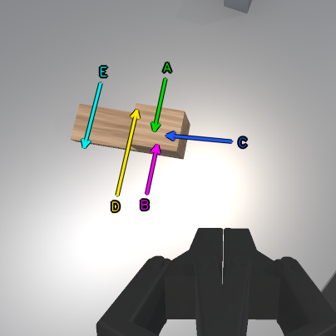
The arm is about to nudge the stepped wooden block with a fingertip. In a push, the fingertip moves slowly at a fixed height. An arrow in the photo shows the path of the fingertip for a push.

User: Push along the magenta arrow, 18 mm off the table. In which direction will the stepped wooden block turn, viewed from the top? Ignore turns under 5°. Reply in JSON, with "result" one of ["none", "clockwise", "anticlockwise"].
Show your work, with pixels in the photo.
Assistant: The push goes from (146, 193) to (157, 145).
In the photo, it goes mostly up.
The center of mass is at (146, 131).
The push's line passes right of the center of mass.
Pushing up, right of the center of mass, turns it counterclockwise.
Answer: {"result": "anticlockwise"}
